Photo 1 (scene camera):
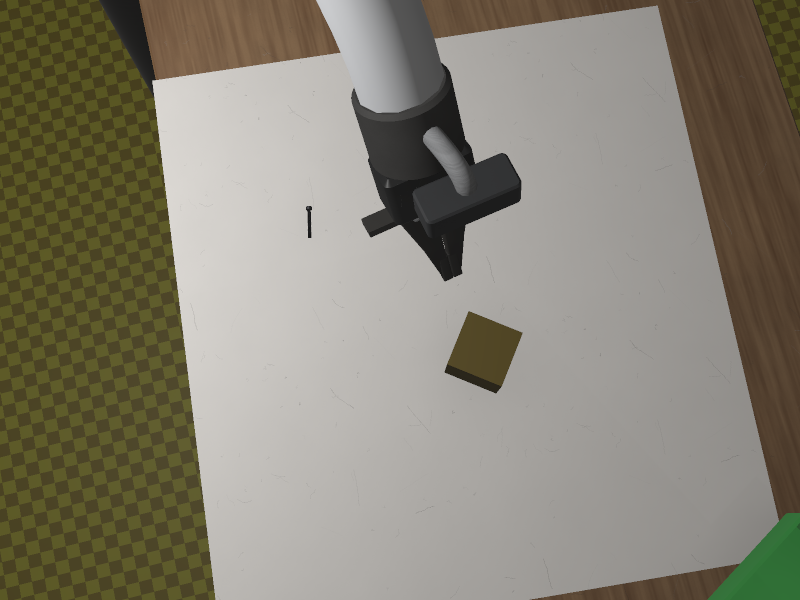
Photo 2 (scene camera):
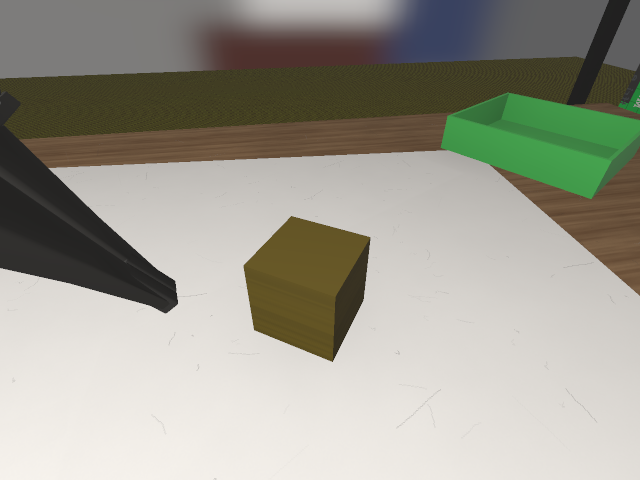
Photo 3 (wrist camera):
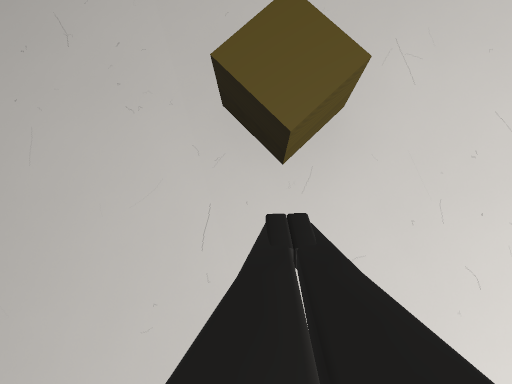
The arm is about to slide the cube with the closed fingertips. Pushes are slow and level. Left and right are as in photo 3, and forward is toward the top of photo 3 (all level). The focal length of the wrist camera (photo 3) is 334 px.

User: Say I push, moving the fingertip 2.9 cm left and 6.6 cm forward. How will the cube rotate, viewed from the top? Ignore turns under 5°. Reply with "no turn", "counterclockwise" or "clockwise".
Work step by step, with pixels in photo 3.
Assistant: The push goes from (286, 222) to (213, 59).
In photo 3, it goes mostly up.
The center of mass is at (286, 84). Projected to the push's height, it's at (288, 68).
The push's line passes left of the center of mass.
Pushing up, left of the center of mass, turns it clockwise.
Answer: clockwise

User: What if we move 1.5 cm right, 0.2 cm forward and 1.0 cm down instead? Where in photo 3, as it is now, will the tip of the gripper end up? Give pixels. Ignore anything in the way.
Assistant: (322, 219)

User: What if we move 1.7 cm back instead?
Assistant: (287, 269)
